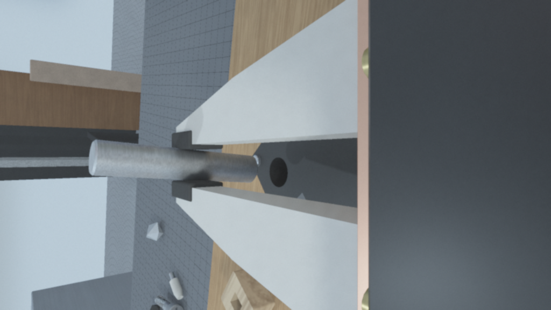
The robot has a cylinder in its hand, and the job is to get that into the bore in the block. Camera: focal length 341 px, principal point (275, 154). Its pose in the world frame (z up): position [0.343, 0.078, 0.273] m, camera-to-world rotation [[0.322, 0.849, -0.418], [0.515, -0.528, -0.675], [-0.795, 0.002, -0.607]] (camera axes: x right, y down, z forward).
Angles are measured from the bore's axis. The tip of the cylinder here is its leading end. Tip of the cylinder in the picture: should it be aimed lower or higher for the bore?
higher

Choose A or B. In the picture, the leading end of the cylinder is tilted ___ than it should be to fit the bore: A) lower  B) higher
A

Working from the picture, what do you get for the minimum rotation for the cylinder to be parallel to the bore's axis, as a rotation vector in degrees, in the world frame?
[2, 4, 0]

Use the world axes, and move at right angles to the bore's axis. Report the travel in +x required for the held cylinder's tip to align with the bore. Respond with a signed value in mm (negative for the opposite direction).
0.6

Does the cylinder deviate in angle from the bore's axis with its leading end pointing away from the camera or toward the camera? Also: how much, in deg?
0 degrees

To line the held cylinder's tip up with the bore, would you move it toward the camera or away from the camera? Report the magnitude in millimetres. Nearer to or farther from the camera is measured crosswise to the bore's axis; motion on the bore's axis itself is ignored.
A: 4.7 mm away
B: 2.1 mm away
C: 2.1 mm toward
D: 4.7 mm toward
B

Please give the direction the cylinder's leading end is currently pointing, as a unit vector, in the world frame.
[0.08, -0.04, -1.00]
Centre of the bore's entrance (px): (278, 172)
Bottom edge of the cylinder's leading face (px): (250, 181)
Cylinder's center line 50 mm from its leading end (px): (134, 160)
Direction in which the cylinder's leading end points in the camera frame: [0.79, 0.09, 0.60]
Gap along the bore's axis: 17.0 mm
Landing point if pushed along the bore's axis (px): (280, 168)
